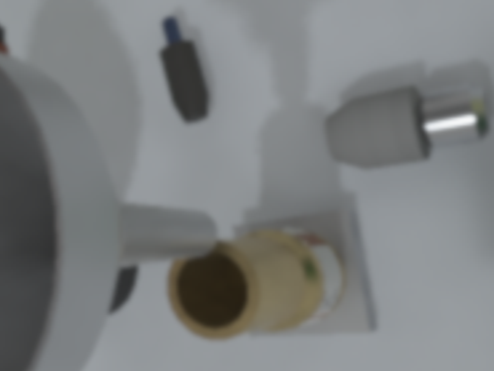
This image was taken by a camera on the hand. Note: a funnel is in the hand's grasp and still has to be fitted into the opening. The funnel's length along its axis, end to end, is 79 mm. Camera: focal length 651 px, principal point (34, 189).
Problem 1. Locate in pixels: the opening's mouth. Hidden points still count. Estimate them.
(210, 289)

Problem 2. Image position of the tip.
(196, 233)

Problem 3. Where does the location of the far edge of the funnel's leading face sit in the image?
(175, 235)

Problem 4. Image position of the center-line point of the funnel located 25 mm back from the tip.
(134, 234)

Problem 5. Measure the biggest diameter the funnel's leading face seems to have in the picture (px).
46

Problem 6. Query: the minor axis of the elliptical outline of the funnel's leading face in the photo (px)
42

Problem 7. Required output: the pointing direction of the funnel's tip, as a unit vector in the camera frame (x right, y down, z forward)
[0.66, 0.04, 0.75]

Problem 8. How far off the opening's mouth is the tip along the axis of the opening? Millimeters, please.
5 mm

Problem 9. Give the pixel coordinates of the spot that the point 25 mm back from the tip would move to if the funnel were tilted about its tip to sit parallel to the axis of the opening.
(134, 234)

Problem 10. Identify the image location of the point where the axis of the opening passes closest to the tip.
(200, 291)

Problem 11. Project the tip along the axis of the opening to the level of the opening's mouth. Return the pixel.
(206, 232)

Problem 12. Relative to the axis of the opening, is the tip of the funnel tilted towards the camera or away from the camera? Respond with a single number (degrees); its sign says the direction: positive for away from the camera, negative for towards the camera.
0

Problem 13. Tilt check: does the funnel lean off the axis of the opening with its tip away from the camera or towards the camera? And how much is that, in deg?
0°

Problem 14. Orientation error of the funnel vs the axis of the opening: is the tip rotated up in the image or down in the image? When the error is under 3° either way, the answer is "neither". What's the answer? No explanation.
neither
